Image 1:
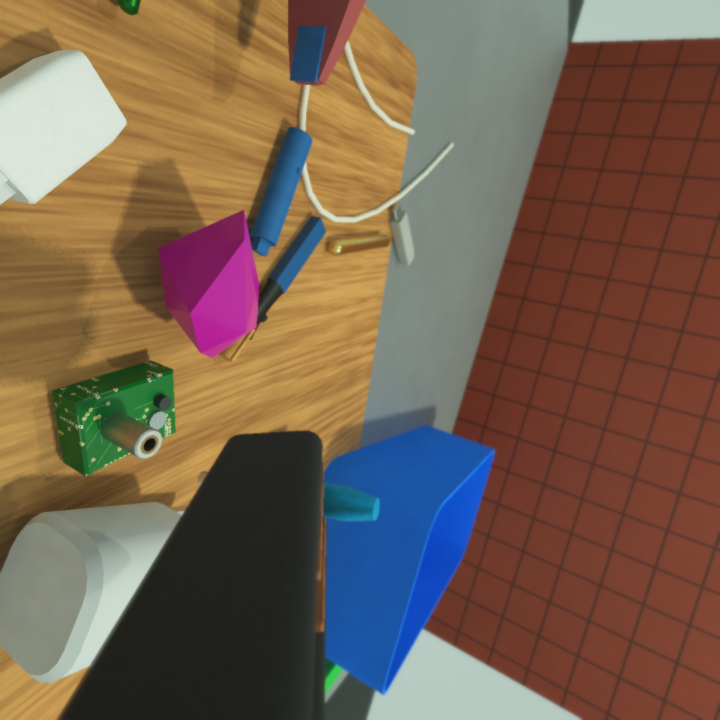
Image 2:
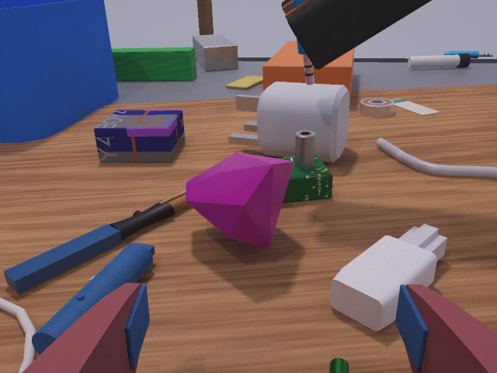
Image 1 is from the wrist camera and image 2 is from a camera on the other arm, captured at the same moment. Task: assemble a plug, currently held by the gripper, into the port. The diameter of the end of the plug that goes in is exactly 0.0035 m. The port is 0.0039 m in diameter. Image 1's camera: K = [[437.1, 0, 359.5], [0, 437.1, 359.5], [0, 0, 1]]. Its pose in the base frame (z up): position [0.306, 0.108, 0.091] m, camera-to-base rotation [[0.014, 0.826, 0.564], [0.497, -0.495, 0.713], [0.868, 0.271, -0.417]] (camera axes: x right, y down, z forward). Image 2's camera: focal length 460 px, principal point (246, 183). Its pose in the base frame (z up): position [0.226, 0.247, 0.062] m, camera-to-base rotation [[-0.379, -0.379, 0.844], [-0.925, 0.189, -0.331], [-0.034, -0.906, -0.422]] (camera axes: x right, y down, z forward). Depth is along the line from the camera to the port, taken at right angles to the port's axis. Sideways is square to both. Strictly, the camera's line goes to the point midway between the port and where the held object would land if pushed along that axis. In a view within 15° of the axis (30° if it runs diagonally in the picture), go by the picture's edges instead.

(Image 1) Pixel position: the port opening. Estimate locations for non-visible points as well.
(149, 444)

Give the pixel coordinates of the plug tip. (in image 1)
(200, 477)

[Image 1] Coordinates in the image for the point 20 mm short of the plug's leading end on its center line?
(269, 490)

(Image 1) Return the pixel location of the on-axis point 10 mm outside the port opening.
(174, 457)

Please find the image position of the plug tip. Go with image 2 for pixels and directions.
(310, 83)

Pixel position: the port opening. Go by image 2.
(305, 133)

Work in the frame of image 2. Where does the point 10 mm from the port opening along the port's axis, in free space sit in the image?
(305, 110)

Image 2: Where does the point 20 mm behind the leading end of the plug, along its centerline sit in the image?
(305, 36)

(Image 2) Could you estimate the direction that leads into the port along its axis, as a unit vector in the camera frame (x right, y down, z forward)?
[0.03, 0.91, 0.42]

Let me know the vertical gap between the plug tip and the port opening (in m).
0.021

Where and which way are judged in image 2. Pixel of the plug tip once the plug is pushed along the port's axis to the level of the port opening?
(308, 133)

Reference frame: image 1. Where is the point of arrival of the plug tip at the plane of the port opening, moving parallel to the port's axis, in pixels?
(144, 447)

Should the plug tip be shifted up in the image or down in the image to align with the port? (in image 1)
Up

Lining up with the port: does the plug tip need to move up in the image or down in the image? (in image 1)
Up

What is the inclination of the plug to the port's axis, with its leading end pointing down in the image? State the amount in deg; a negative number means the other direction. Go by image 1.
14

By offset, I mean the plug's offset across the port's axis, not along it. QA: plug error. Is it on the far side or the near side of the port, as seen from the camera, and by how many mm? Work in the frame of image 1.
Near side, 1 mm

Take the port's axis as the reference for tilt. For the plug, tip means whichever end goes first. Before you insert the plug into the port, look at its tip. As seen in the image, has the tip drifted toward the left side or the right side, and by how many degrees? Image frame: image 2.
The right side, 6 degrees

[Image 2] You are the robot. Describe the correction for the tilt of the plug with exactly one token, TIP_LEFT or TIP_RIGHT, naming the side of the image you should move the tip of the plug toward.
TIP_LEFT
